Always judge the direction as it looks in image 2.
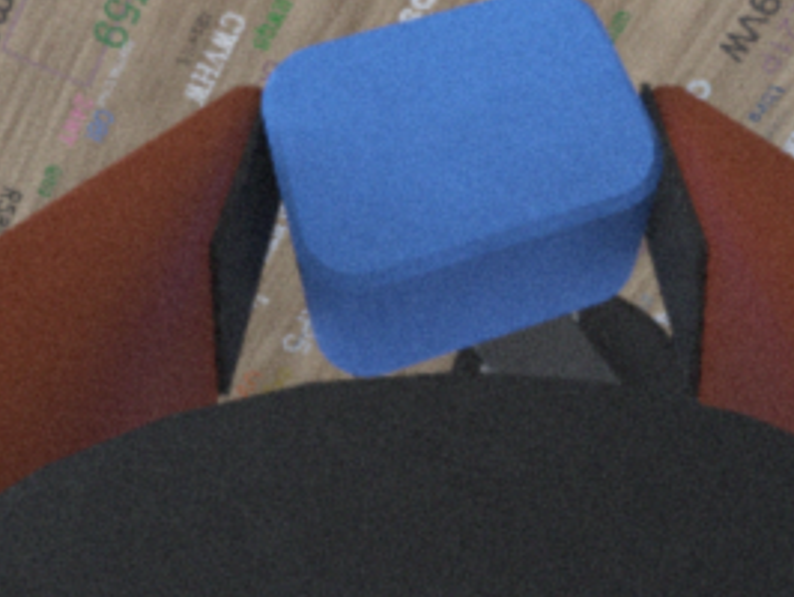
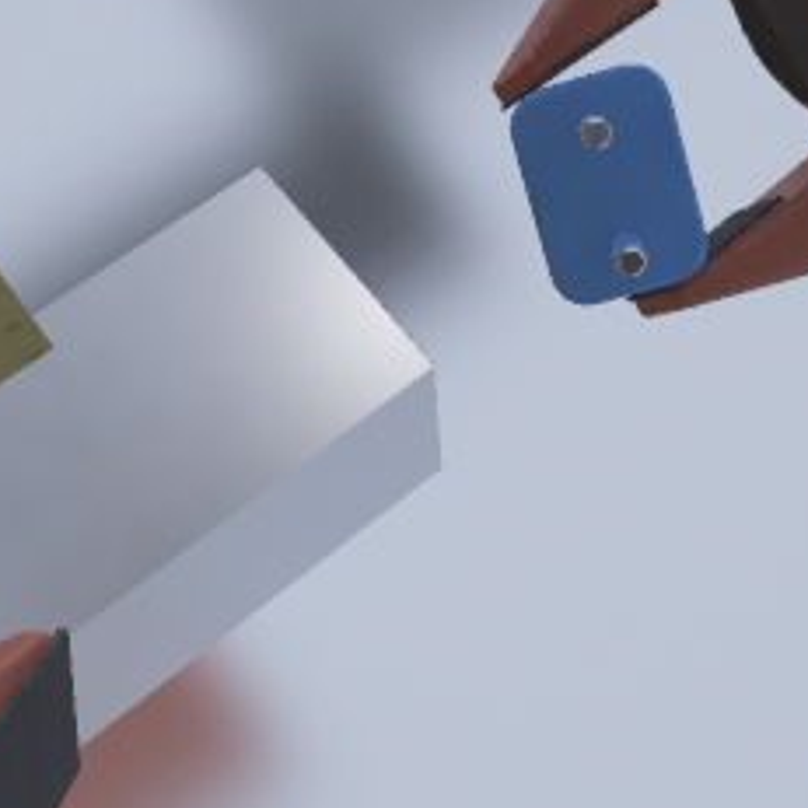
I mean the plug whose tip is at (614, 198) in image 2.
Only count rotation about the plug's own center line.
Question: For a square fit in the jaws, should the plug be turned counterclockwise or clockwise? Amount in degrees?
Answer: 18° counterclockwise

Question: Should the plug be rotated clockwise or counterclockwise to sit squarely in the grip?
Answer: Counterclockwise
